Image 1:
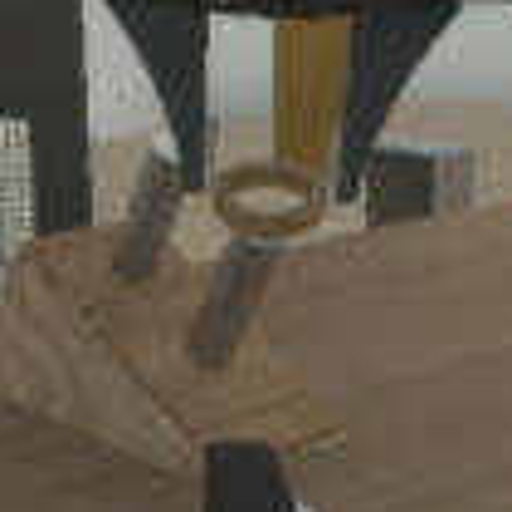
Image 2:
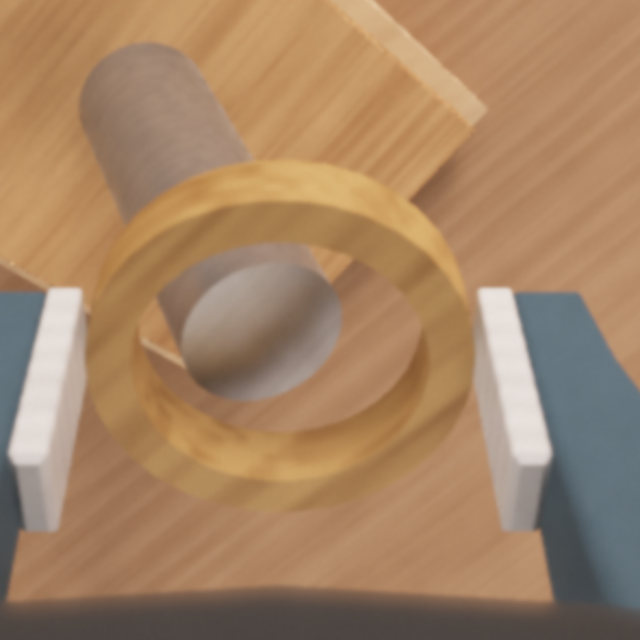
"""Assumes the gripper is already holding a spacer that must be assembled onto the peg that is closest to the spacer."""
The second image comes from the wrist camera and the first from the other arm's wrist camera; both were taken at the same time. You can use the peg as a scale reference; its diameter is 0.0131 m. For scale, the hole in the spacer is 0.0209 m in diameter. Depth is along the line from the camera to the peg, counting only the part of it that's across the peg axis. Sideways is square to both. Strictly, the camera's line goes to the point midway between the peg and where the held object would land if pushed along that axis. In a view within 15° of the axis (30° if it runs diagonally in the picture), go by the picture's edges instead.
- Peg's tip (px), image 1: [261, 231]
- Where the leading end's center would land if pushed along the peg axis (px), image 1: [262, 222]
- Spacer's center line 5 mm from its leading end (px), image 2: [279, 364]
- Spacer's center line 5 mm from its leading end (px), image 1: [269, 190]
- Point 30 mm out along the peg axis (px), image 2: [409, 617]
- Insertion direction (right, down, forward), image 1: [-0.27, 0.78, 0.57]

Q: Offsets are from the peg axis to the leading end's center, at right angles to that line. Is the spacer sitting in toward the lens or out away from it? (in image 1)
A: out

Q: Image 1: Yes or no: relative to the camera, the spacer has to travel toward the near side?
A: Yes
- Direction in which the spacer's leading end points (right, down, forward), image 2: [0.00, -0.61, 0.79]
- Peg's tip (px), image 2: [262, 334]
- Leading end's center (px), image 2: [279, 323]
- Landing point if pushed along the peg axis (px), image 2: [262, 291]

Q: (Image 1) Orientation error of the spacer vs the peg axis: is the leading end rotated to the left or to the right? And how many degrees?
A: Right, 18°

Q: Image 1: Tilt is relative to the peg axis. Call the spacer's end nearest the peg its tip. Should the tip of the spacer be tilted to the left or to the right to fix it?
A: The tip should be tilted to the left.
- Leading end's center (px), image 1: [268, 208]

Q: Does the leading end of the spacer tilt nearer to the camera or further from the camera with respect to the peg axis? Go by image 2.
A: Further

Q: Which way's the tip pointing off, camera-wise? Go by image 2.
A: Away from the camera.
